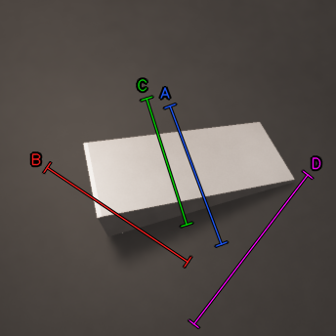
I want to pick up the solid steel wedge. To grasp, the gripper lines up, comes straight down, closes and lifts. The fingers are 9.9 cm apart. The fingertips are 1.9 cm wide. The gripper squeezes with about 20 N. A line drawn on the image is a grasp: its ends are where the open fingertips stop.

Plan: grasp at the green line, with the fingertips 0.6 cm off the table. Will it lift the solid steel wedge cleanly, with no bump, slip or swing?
Yes.
